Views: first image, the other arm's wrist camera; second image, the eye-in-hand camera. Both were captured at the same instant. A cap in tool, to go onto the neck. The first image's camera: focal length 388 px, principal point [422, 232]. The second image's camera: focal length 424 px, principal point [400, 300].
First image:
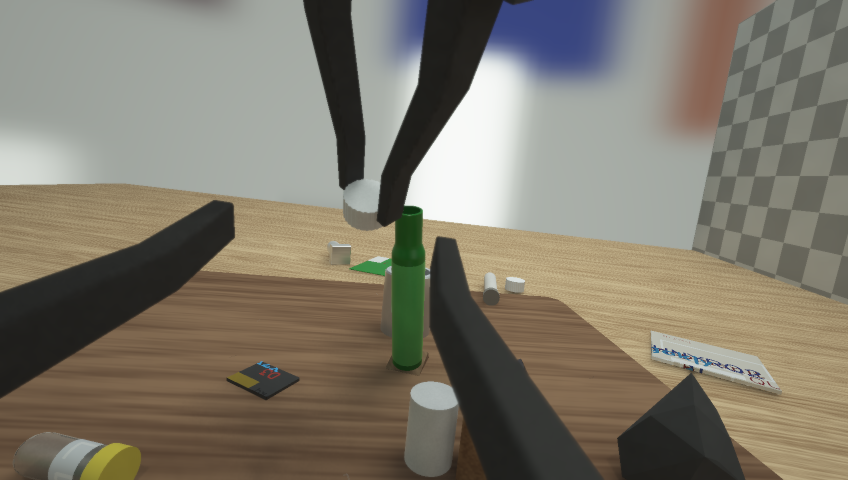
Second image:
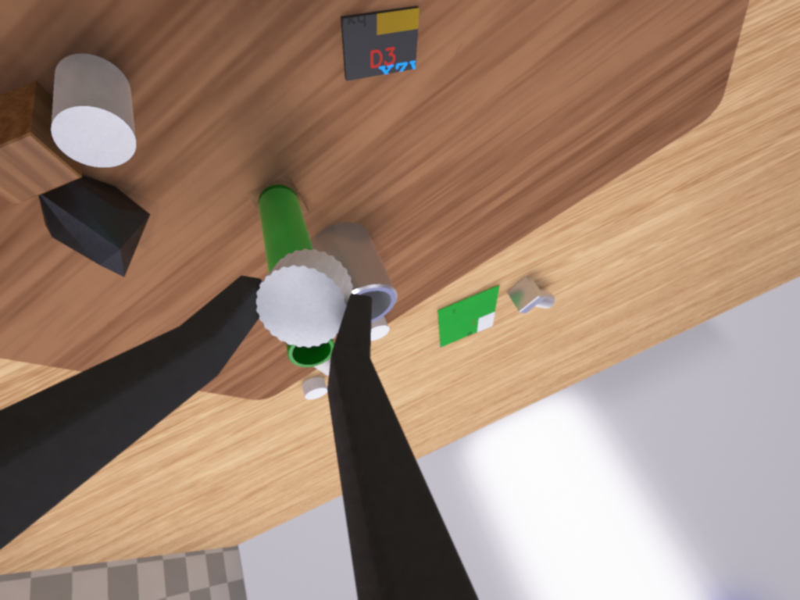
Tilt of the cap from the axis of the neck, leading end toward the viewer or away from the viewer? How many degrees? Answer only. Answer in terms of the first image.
away, 25 degrees

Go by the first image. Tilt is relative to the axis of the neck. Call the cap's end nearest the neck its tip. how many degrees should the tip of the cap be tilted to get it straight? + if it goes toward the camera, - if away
+25°

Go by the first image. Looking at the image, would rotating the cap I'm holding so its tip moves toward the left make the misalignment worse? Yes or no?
Yes

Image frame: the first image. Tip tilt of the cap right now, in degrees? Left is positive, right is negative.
+5°

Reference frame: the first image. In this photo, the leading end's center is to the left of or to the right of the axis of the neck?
left

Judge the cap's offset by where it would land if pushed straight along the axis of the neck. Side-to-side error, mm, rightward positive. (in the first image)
-21.8 mm

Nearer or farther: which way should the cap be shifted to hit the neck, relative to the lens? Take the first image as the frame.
Farther

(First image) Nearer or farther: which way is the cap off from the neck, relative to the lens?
Nearer
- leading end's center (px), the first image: [366, 213]
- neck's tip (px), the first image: [409, 210]
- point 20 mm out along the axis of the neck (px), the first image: [409, 174]
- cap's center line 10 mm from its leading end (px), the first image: [367, 198]
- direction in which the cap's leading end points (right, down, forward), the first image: [-0.15, 0.65, 0.74]
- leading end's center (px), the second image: [312, 288]
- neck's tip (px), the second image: [311, 351]
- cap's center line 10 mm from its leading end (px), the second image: [303, 304]
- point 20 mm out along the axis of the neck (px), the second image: [322, 399]
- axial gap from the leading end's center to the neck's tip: 7.6 mm
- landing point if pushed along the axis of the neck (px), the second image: [307, 271]
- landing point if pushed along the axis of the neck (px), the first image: [367, 228]

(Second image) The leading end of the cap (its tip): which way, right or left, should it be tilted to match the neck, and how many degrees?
Left, 18°

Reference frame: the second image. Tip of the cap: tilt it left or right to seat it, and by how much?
Left by 18°

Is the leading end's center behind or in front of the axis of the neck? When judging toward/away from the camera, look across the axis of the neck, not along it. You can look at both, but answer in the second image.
in front

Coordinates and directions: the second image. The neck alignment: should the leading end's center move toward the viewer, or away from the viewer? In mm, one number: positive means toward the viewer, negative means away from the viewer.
-32.3
